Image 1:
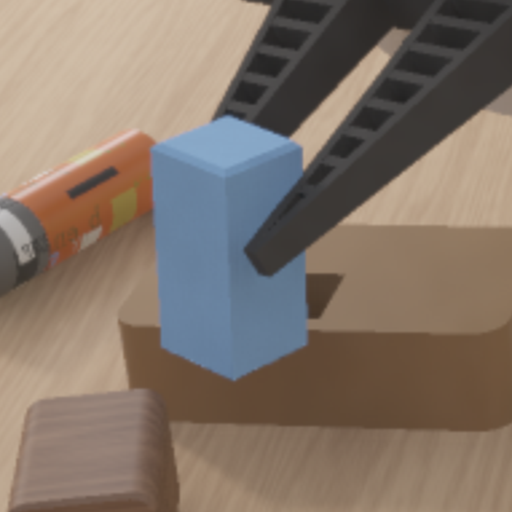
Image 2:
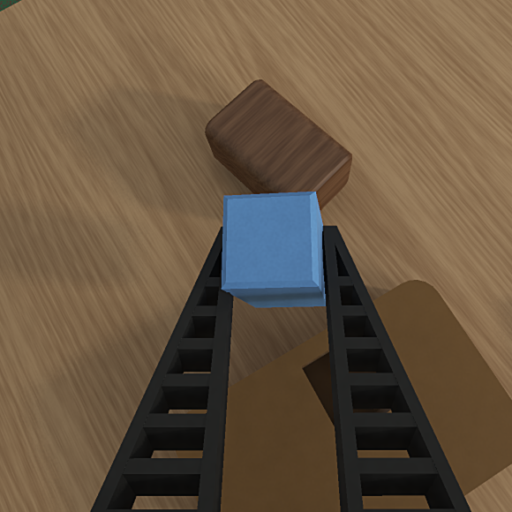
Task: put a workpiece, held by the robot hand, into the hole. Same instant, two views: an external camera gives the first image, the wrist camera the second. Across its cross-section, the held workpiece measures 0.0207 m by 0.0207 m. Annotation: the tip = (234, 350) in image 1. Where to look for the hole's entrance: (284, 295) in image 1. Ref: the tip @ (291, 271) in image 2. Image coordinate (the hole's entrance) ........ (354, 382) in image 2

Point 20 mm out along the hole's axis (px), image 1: (273, 210)
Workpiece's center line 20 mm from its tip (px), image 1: (231, 261)
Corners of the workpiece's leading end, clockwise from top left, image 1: (170, 351), (235, 321), (298, 349), (233, 381)
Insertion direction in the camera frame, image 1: [0.06, 0.89, 0.46]
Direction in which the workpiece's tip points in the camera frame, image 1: [-0.03, 0.88, 0.47]
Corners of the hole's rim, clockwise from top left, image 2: (301, 366), (366, 326), (409, 398), (342, 441)
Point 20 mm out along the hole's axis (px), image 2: (361, 381)
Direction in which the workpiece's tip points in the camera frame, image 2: [0.13, 0.32, 0.94]
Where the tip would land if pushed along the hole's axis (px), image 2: (291, 274)
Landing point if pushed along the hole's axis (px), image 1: (237, 370)

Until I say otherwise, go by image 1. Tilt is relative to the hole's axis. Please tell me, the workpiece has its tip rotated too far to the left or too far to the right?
Too far to the left.

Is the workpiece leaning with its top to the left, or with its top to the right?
Top to the right

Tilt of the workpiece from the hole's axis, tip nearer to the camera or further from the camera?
Further

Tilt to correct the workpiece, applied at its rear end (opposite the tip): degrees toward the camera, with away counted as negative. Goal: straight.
-2°

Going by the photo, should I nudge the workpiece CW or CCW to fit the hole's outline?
Nudge it 29° CCW.

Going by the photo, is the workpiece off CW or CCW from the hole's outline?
It's off 29° CW.

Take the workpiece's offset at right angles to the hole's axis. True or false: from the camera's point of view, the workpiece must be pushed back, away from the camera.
True
